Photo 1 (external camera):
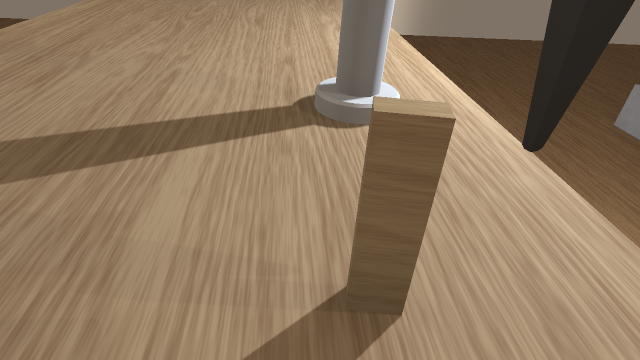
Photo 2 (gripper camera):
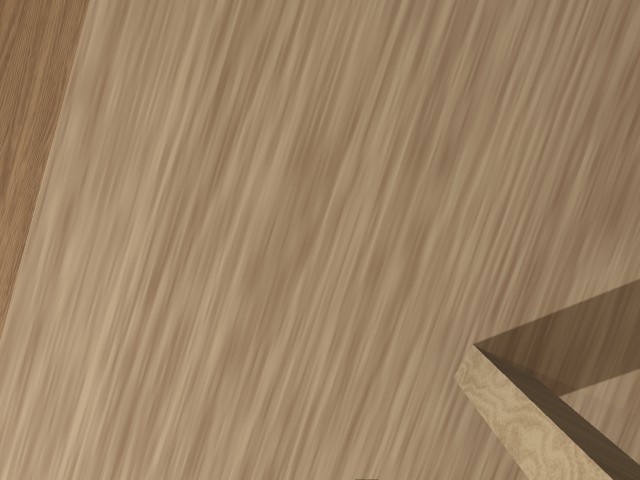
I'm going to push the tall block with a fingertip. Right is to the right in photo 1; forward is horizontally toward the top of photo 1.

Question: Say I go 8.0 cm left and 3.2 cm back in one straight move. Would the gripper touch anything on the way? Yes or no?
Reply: Yes
